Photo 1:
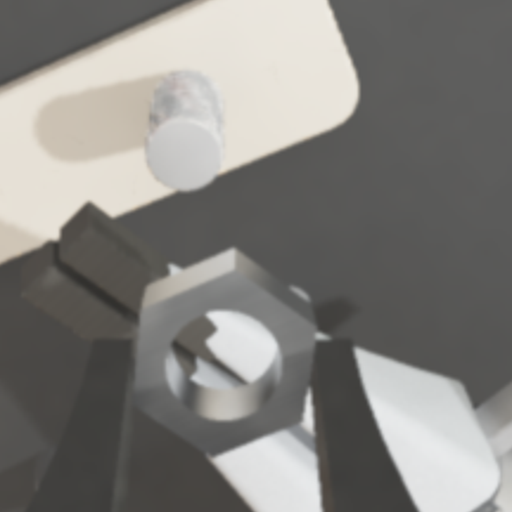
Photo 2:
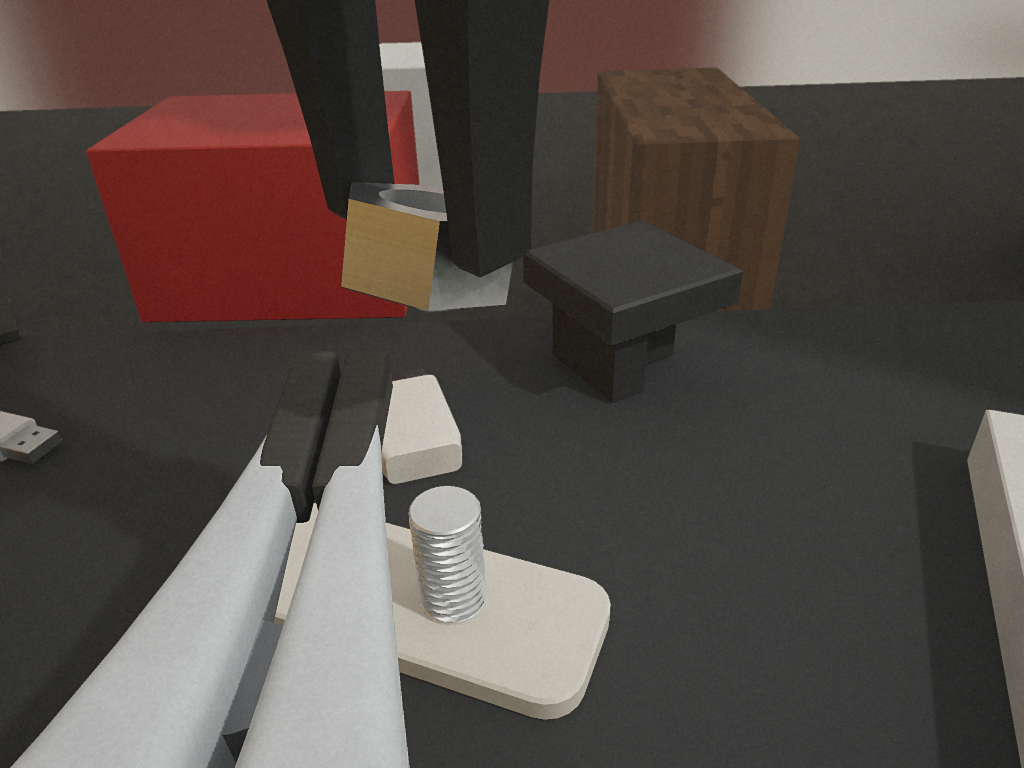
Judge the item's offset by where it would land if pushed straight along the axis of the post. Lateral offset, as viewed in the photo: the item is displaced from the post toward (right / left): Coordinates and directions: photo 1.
Right

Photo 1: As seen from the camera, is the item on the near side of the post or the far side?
far

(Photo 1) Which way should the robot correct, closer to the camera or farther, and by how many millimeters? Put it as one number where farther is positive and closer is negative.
-5.4 mm

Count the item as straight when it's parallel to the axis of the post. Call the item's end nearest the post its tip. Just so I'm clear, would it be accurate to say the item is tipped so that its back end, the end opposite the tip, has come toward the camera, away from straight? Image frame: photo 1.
Yes
